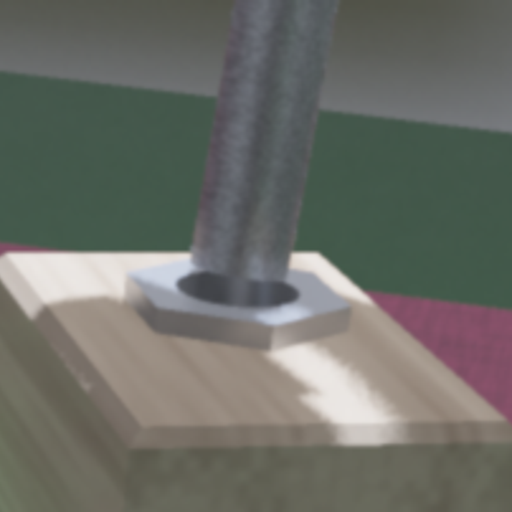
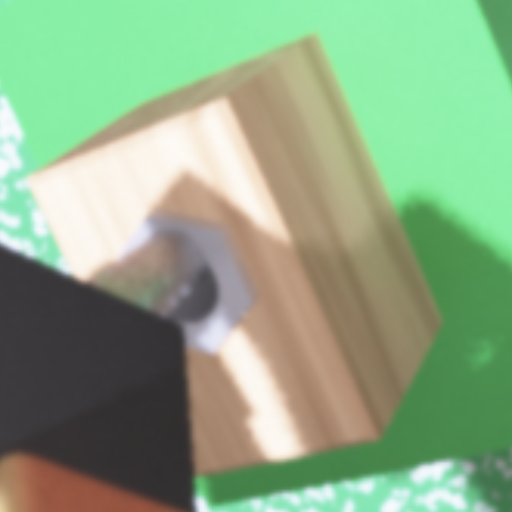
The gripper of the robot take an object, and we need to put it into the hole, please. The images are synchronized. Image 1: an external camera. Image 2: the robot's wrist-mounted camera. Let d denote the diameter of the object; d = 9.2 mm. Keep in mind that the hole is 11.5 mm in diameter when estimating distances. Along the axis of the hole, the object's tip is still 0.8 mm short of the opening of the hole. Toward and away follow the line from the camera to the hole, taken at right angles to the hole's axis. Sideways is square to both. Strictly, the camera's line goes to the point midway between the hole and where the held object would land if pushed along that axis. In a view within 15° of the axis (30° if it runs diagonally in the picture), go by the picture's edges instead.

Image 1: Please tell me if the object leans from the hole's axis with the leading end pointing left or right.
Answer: Left

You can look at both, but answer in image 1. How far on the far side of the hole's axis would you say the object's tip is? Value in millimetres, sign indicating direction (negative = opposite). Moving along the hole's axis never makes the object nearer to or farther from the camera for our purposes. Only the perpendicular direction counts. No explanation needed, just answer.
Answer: +3.7

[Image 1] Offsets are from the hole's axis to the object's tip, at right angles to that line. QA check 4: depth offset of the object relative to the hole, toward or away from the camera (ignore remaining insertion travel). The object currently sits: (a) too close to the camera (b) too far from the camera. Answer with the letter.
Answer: b

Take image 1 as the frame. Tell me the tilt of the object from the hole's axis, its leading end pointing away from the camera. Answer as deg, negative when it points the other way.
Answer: -7
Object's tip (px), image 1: (238, 269)
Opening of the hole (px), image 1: (237, 288)
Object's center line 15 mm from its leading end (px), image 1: (267, 107)
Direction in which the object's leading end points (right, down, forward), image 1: [-0.15, 0.94, 0.30]
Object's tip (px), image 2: (173, 262)
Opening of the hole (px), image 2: (179, 285)
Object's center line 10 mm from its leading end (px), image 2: (143, 285)
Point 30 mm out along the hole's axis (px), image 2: (69, 394)
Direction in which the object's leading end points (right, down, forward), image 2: [0.38, -0.25, 0.89]
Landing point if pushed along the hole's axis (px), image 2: (175, 259)
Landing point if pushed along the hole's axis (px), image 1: (237, 277)
